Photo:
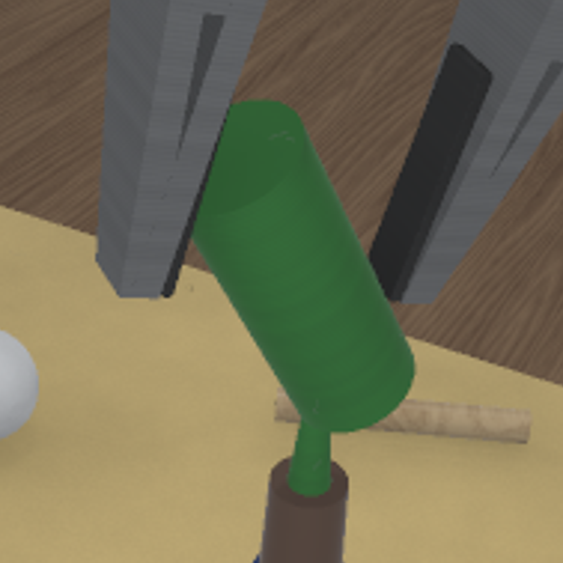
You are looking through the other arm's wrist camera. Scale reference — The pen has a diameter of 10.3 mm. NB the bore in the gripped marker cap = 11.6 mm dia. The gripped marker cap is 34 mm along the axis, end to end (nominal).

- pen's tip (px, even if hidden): [316, 413]
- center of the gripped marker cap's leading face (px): [354, 381]
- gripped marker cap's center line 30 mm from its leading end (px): [248, 187]
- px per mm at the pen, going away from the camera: 5.9
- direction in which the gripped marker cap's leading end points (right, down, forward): [0.36, 0.48, 0.80]
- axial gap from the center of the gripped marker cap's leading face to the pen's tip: 3.3 mm
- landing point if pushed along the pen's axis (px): [351, 404]

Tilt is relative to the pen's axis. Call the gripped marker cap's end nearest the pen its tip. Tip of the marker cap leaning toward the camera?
No

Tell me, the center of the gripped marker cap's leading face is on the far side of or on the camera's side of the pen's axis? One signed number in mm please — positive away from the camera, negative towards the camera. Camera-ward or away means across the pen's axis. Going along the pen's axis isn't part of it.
2.2

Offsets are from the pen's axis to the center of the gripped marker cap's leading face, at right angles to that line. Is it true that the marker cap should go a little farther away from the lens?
No

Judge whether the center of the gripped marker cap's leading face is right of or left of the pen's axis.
right

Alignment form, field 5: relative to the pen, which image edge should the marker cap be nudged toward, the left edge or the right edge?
Left edge
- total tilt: 28°
